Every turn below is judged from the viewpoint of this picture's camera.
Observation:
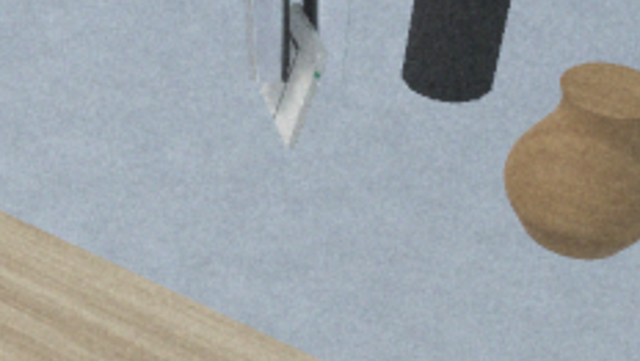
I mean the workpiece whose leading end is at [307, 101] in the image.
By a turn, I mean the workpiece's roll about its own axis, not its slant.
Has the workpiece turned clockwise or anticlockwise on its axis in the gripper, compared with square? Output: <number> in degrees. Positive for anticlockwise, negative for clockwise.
-14
